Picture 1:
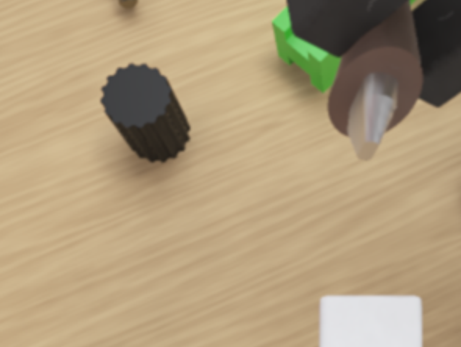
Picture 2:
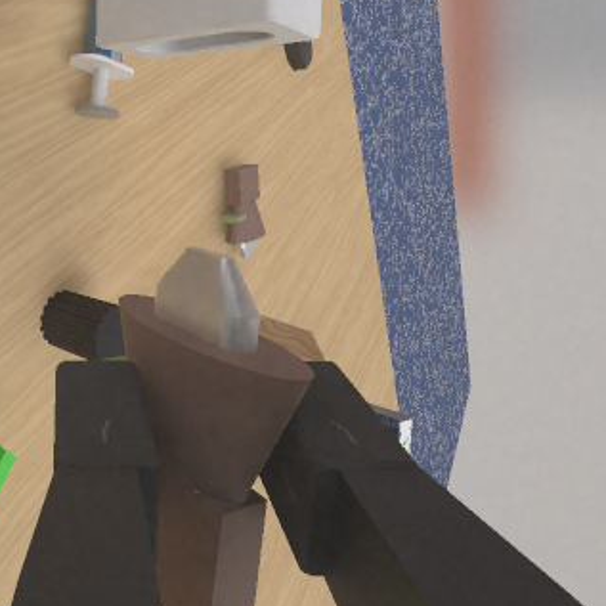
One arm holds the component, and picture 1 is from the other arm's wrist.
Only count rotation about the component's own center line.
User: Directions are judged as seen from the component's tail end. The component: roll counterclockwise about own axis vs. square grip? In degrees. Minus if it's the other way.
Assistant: -31
